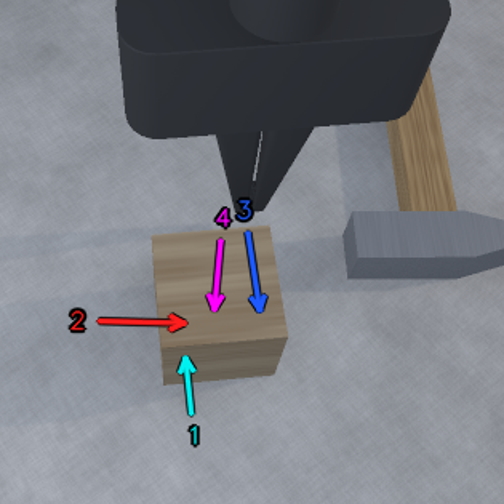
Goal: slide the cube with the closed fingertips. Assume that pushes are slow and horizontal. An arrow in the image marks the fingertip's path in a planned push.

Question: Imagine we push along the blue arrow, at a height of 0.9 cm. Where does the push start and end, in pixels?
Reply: From (248, 233) to (259, 310)

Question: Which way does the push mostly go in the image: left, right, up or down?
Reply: down

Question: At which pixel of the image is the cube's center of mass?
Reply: (214, 307)

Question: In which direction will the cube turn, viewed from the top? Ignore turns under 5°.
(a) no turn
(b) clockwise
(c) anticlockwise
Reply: b
